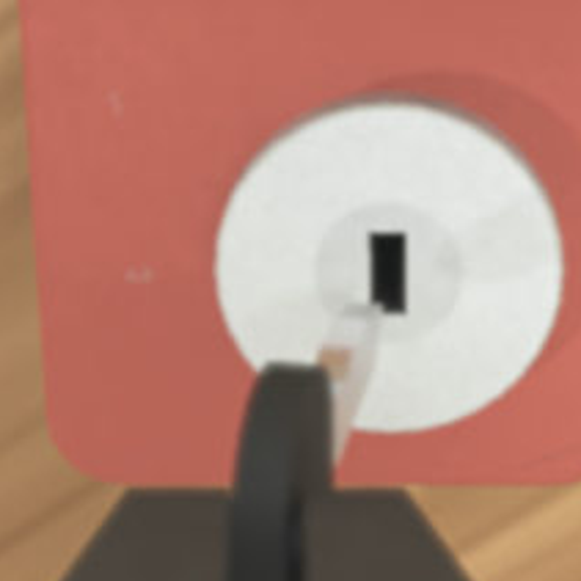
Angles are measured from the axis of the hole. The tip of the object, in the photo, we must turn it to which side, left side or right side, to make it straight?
left

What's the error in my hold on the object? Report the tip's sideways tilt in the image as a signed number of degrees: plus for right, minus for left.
7°

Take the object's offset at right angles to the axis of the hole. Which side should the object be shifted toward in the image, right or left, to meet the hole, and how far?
Right, 1.7 mm

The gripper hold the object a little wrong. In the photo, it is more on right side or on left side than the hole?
Left side

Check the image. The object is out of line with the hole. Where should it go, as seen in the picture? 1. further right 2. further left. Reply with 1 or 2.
1

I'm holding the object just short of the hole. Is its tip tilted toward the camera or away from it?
Toward the camera.

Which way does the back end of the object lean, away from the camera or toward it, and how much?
Away from the camera, 3 degrees.

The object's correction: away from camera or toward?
Toward the camera.
